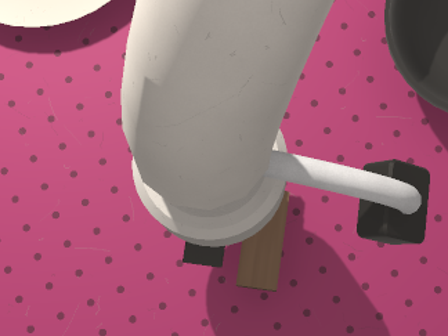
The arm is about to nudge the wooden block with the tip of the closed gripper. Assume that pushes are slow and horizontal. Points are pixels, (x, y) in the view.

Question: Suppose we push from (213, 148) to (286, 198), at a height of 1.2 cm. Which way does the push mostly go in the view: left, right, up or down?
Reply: right

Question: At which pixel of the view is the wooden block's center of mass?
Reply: (263, 239)

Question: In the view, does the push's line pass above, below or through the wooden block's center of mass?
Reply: Above it

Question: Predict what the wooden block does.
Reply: It slides, and turns clockwise by about 30° (seen from above).
